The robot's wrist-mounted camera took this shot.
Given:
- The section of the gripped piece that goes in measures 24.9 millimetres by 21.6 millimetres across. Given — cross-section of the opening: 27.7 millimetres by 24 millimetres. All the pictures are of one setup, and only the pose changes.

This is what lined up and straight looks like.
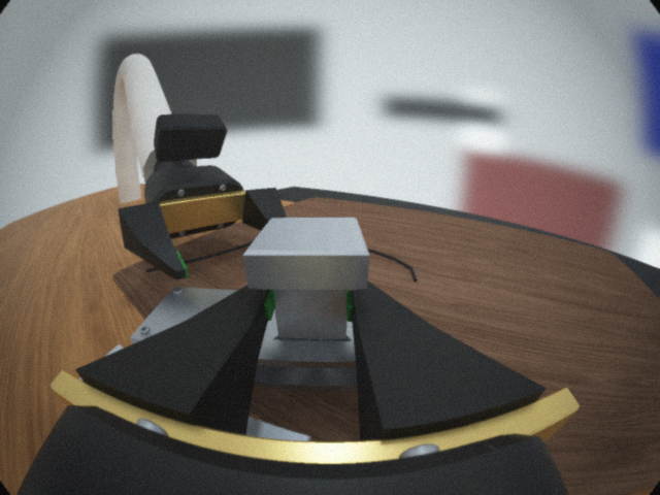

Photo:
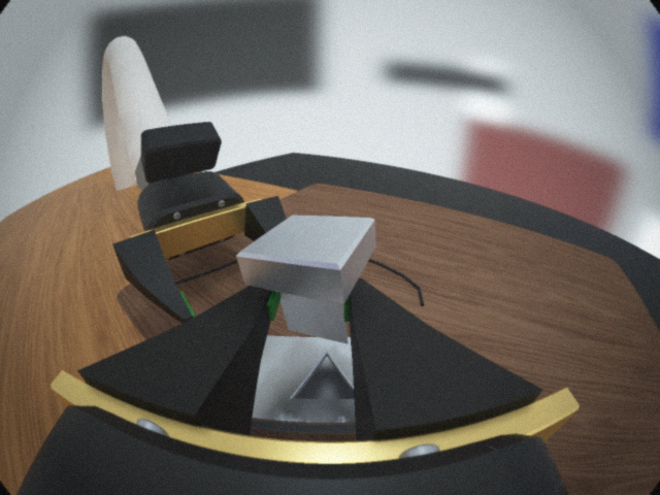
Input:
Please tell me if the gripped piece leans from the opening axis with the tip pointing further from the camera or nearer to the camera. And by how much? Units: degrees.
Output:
nearer, 5°
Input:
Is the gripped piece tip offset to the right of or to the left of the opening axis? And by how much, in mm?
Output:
left, 0.3 mm
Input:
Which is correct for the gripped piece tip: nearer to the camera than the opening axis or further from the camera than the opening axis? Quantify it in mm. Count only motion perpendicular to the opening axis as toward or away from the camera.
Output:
further, 14.2 mm
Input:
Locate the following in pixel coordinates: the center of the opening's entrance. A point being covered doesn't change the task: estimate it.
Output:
[326, 382]
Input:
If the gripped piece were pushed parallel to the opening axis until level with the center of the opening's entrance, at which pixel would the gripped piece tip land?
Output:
[325, 355]

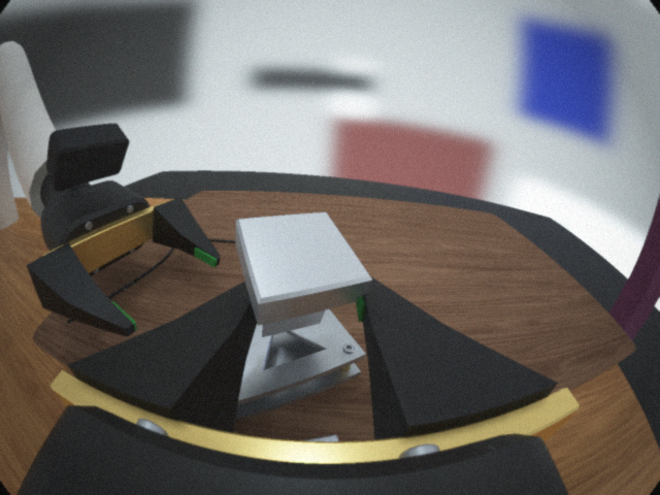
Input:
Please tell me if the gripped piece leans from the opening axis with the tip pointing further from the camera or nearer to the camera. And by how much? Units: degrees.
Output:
further, 14°
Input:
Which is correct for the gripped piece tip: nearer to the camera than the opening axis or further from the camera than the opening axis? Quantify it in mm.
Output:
further, 4.7 mm
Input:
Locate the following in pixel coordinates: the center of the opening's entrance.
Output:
[287, 345]
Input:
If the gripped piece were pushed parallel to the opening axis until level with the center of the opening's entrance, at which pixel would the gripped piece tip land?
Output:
[287, 337]

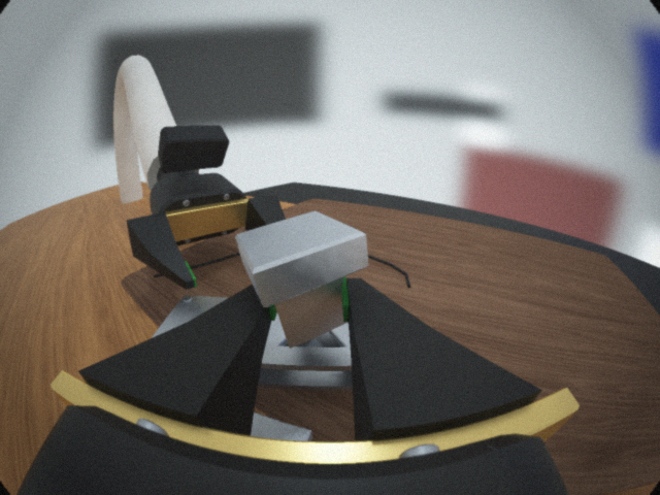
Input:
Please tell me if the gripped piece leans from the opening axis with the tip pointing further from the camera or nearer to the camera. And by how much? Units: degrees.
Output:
0°
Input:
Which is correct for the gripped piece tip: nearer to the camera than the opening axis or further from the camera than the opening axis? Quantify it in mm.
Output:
nearer, 6.5 mm
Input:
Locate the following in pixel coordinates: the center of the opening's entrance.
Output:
[313, 333]
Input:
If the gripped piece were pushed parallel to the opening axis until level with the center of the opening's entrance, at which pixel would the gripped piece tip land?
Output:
[313, 343]

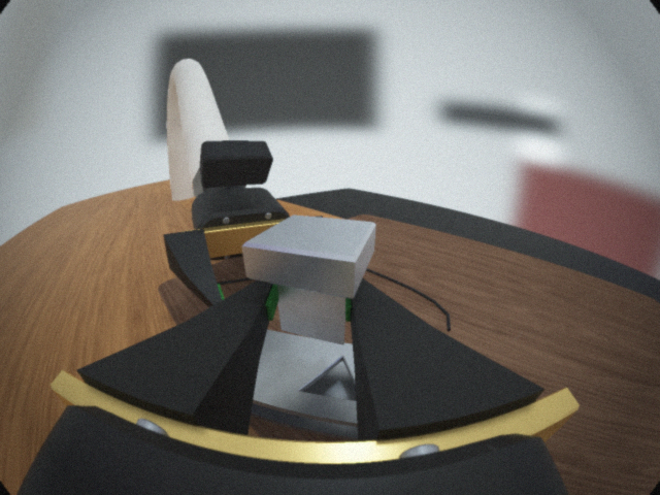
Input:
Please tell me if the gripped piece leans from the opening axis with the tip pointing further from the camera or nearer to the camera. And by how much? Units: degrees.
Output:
0°
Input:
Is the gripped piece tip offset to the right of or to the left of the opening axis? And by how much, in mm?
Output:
left, 7.0 mm
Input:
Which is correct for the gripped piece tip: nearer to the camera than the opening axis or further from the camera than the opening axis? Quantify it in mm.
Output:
further, 8.9 mm
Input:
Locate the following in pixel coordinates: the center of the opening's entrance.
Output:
[335, 381]
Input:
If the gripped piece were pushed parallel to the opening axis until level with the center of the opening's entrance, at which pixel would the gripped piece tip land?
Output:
[319, 366]

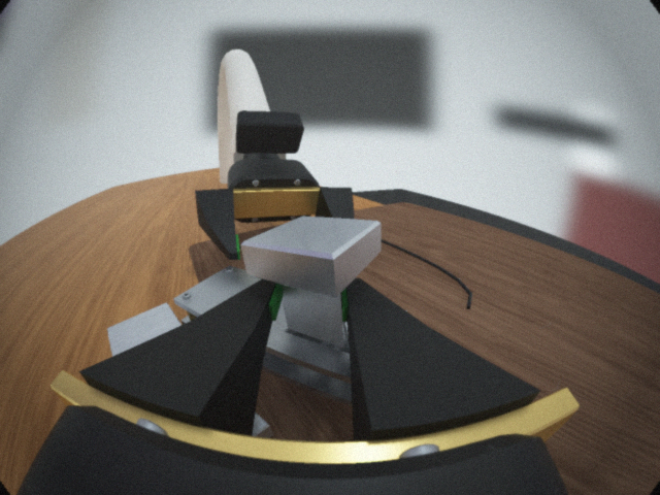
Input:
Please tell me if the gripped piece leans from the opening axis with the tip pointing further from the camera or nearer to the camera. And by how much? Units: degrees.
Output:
nearer, 2°
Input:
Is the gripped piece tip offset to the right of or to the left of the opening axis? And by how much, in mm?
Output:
left, 0.3 mm
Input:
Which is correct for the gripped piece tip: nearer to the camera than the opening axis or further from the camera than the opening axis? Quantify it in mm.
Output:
nearer, 0.6 mm
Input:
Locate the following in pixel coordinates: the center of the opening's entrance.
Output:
[325, 329]
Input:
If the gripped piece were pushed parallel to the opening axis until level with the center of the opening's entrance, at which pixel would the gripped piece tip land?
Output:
[324, 330]

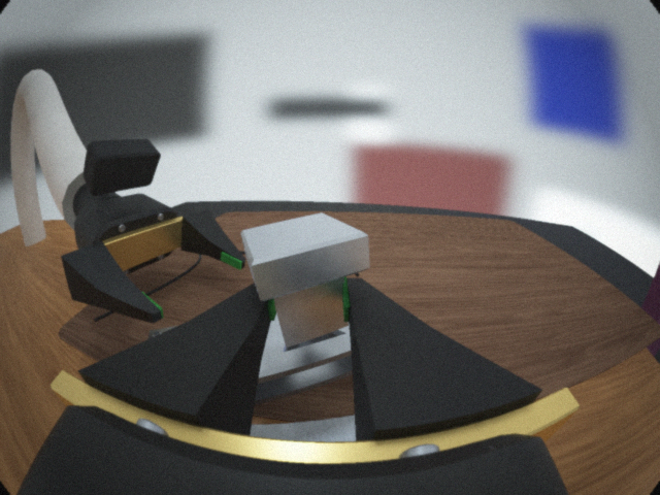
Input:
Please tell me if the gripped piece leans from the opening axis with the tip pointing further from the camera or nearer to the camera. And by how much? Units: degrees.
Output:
nearer, 1°
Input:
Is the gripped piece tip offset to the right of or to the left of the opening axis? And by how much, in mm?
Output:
right, 1.2 mm
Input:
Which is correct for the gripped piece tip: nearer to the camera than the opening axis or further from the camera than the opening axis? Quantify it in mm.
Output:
nearer, 10.3 mm
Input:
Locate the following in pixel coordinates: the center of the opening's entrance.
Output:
[308, 331]
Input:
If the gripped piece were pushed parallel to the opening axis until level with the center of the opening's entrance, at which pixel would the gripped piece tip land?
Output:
[312, 346]

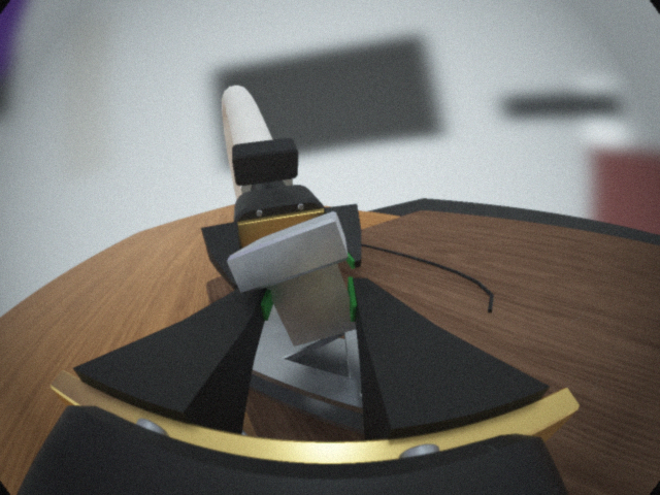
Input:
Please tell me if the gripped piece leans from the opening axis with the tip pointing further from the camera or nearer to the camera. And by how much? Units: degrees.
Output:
nearer, 7°
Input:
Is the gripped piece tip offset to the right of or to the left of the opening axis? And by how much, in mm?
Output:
right, 3.1 mm
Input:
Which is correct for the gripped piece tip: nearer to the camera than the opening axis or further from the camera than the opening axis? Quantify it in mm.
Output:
further, 5.1 mm
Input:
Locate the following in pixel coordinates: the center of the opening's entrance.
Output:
[324, 353]
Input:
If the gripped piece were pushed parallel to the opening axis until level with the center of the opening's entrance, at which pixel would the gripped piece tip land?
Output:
[330, 343]
